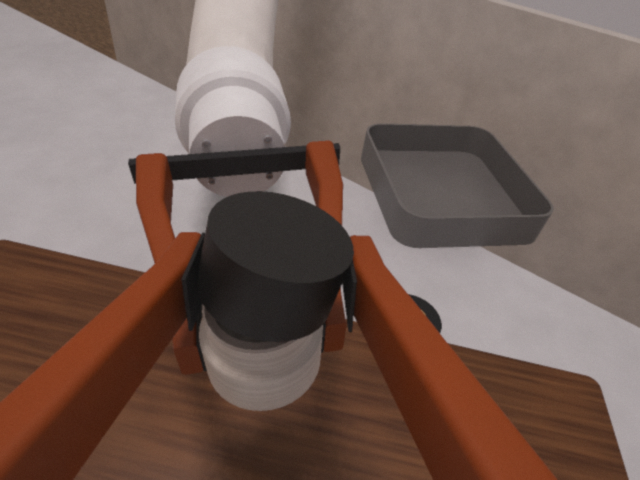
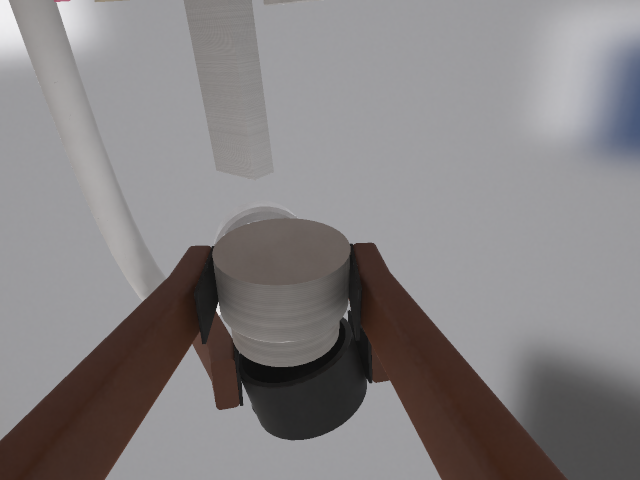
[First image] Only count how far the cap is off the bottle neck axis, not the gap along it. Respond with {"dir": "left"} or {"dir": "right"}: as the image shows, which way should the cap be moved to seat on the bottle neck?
{"dir": "left"}
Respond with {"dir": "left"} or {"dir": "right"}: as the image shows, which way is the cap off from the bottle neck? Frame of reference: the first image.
{"dir": "right"}
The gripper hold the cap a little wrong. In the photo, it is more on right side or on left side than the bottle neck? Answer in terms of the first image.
Right side
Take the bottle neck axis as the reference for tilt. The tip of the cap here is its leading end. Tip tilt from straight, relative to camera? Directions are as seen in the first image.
6.8° toward the camera.
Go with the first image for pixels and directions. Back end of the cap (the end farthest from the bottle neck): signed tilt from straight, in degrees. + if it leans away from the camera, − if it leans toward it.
6.8°
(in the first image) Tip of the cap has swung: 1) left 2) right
1
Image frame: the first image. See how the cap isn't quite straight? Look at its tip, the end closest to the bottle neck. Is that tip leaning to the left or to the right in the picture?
Left
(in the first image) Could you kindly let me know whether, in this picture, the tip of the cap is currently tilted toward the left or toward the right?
The tip is tilted toward the left.
